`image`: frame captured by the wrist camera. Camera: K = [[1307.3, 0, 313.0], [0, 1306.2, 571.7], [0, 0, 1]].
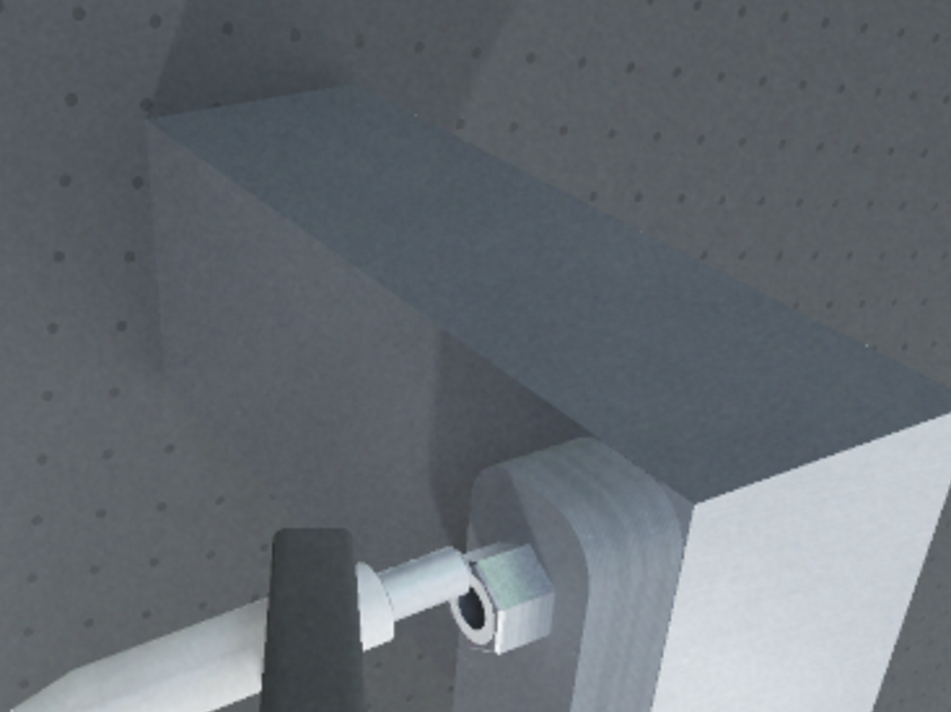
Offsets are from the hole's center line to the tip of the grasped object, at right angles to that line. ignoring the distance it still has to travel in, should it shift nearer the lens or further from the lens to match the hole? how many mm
further from the lens, 5.9 mm
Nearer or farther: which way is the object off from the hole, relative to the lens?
Nearer
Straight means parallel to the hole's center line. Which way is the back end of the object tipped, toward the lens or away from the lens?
Away from the lens
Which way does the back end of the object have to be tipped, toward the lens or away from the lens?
Toward the lens
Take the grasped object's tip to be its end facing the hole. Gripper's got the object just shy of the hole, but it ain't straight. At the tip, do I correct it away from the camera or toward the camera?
Away
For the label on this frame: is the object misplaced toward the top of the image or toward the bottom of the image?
Top
